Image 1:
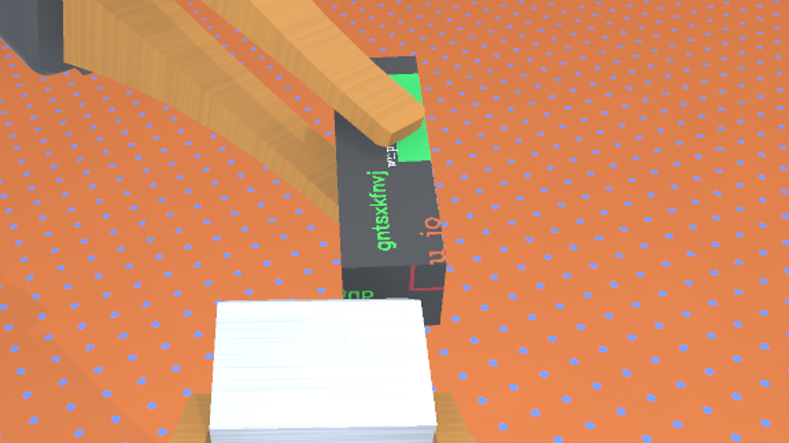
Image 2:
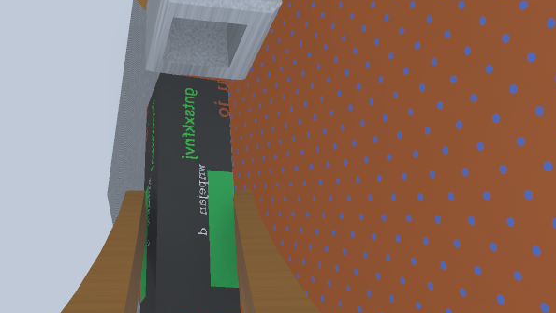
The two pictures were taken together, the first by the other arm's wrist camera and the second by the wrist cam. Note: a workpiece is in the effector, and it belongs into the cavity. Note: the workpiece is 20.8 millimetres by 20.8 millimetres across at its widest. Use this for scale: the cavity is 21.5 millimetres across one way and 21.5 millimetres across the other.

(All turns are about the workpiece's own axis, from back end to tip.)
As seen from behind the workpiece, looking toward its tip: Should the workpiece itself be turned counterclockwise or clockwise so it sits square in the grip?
Counterclockwise
